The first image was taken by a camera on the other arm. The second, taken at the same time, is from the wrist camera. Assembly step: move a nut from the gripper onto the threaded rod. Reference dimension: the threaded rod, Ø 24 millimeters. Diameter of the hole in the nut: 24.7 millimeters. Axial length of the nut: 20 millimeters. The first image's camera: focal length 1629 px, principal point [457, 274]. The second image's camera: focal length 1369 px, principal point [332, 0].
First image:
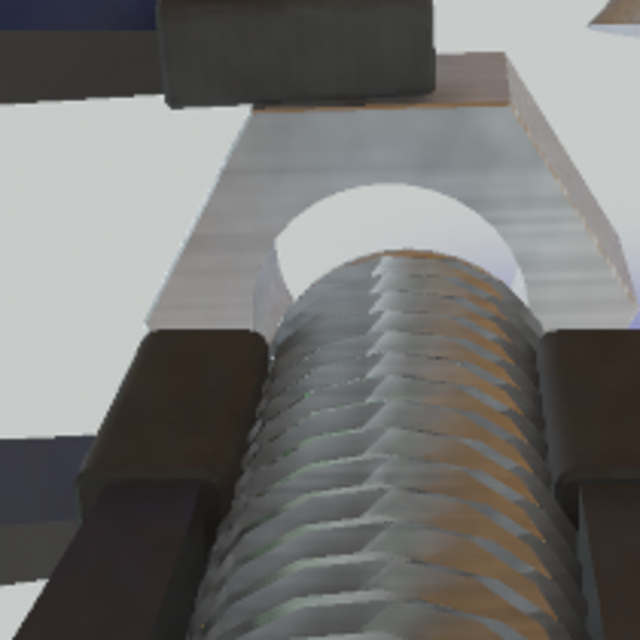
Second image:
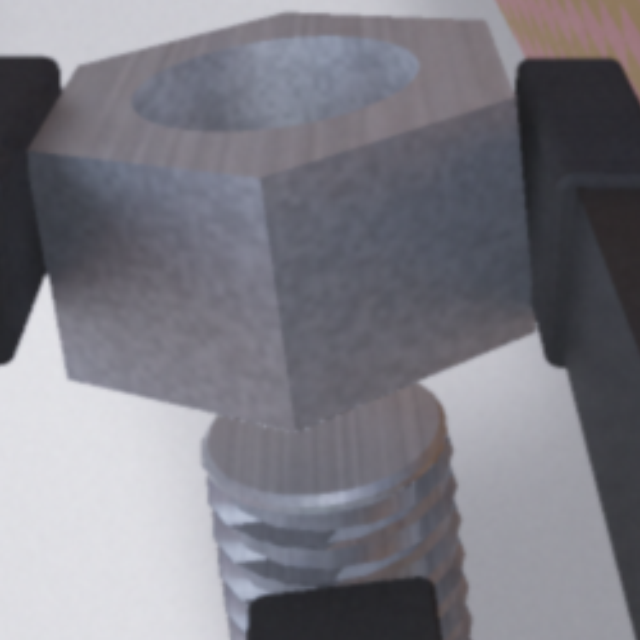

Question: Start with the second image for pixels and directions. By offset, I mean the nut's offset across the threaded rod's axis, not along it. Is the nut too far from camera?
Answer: No
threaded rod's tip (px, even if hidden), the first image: [409, 380]
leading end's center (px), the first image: [390, 316]
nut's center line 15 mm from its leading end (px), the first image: [396, 260]
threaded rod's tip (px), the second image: [323, 424]
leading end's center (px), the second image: [304, 296]
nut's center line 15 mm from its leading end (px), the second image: [283, 138]
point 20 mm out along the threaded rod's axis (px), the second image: [296, 227]
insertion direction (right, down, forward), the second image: [0.12, 0.96, 0.25]
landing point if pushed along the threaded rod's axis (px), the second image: [323, 437]
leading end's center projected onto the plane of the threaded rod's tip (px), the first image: [383, 381]
